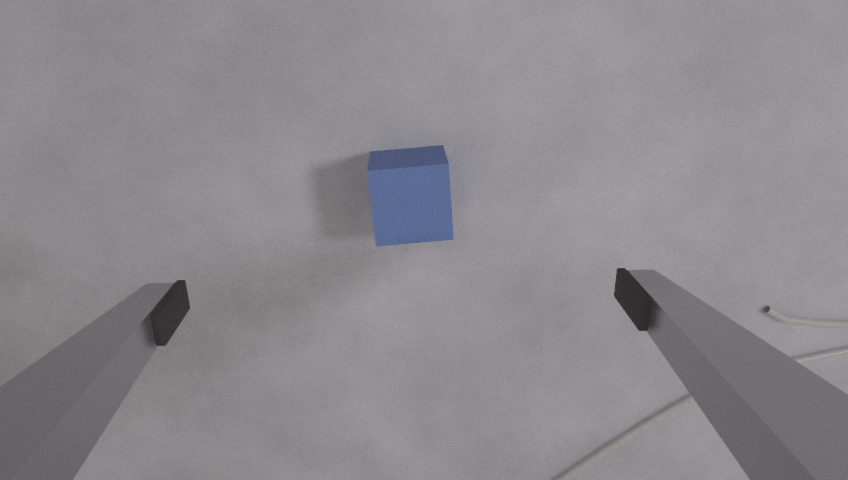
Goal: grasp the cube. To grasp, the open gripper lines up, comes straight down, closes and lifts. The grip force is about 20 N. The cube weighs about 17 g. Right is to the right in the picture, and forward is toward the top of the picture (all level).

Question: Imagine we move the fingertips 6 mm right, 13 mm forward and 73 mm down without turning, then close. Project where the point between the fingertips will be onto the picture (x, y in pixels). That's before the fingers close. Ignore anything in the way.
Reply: (417, 164)

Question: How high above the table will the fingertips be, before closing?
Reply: 8 mm

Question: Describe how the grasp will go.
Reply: It's held firmly, and lifts cleanly.

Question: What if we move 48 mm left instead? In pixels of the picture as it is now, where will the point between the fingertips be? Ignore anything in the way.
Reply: (212, 291)
